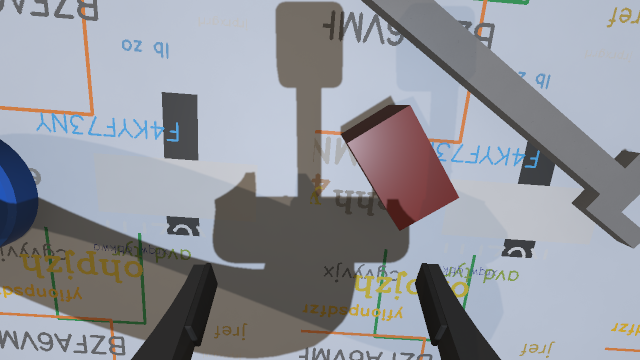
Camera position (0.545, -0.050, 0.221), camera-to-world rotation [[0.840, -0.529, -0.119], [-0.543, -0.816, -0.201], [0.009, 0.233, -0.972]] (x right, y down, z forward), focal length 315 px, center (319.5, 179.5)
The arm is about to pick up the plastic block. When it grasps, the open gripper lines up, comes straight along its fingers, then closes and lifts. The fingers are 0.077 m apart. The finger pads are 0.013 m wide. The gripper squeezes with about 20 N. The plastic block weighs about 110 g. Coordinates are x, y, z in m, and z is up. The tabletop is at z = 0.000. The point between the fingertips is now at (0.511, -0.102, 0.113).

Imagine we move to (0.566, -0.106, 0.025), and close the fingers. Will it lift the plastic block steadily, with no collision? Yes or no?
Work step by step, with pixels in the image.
Open fingertips: (331, 162) and (453, 162)
Their height above the table: 0.025 m
Way in: clear.
The fingers overlap it by 0.033 m from their tips.
Width at the pads: 0.055 m
Once gripped, the pads press on it head-on.
Weight: about 110 g
Center of mass: (393, 162)
The pads can hold that.
Answer: Yes
